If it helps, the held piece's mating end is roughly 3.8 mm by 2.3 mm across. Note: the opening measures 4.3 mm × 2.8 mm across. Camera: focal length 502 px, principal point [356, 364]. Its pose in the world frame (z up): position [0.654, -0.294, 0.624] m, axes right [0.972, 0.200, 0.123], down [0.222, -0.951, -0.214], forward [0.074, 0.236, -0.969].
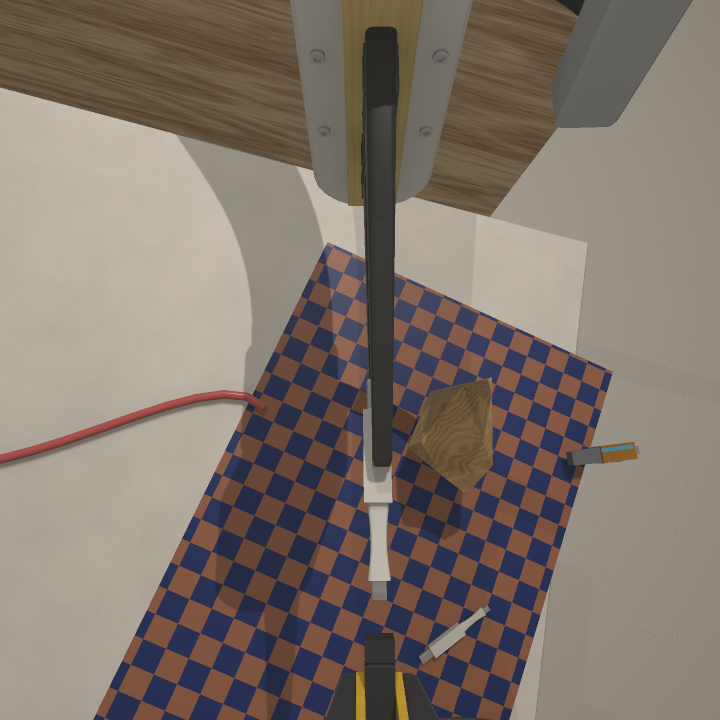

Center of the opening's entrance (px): [379, 636]
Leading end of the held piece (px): [379, 599]
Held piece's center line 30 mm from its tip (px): [377, 483]
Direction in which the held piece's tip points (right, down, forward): [0.01, 0.95, -0.31]
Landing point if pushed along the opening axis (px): [380, 647]
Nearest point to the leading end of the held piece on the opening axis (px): [378, 592]

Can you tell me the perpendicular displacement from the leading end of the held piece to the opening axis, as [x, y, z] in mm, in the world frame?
[1.4, 0.0, -9.5]

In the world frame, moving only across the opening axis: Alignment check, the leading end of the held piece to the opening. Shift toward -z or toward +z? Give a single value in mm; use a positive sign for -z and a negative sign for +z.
9

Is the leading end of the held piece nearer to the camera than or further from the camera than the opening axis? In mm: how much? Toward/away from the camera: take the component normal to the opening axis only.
Nearer, 10 mm

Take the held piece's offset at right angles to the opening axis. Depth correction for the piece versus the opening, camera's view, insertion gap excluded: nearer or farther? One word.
farther

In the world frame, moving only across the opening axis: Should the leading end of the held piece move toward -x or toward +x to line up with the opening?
+x

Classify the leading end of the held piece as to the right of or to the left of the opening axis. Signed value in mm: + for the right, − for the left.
0

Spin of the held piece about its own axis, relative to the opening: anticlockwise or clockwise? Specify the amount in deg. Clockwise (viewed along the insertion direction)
Can't tell exactly from this view: somewhere between 22.0 degrees clockwise and 11.0 degrees anticlockwise. A closer look or another angle would help.

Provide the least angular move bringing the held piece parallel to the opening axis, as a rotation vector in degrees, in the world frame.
[4, 1, 0]

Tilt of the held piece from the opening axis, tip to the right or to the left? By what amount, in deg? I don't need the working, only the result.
Right, 0.5 degrees

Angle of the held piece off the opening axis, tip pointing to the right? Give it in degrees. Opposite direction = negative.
0.5

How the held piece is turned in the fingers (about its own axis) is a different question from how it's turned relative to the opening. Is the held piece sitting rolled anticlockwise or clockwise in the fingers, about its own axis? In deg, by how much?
Can't tell exactly from this view: probably between 29.0 degrees clockwise and 4.0 degrees anticlockwise. A closer look or another angle would help.

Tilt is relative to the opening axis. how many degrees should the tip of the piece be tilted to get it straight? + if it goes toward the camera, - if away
-3.9°

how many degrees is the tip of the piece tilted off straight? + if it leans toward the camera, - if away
+3.9°
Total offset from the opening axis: 10 mm
